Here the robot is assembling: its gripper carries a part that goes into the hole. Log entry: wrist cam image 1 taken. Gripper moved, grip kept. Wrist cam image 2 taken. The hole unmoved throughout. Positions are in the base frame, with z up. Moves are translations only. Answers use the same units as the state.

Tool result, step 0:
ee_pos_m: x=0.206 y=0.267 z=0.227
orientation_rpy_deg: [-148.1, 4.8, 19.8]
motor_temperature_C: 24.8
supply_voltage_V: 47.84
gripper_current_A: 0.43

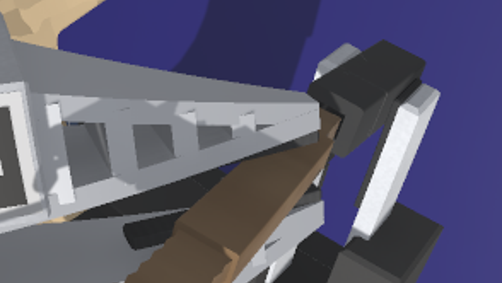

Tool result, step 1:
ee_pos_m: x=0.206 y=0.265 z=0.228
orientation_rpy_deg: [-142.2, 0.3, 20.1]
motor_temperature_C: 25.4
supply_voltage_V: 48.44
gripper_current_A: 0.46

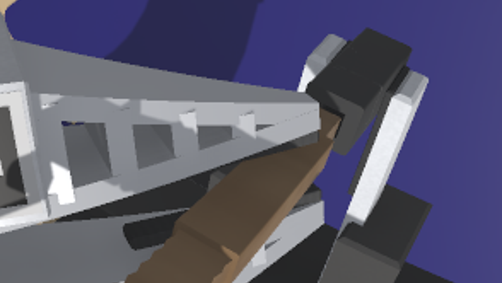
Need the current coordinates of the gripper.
x=0.206 y=0.265 z=0.228
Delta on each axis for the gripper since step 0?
x=0.000 y=-0.002 z=0.001
